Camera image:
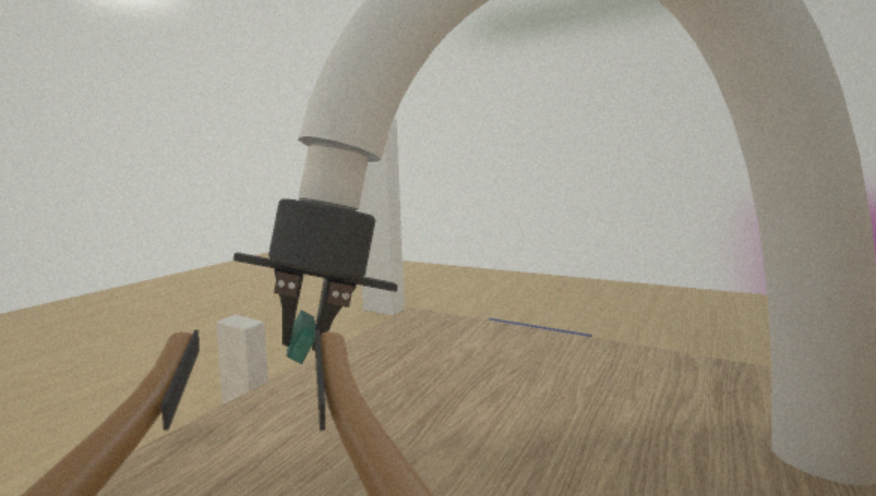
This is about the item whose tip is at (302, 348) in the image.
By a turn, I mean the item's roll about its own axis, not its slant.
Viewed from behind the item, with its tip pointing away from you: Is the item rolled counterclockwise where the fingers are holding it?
Yes
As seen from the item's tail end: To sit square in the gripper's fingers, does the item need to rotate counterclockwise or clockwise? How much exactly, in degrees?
16° clockwise
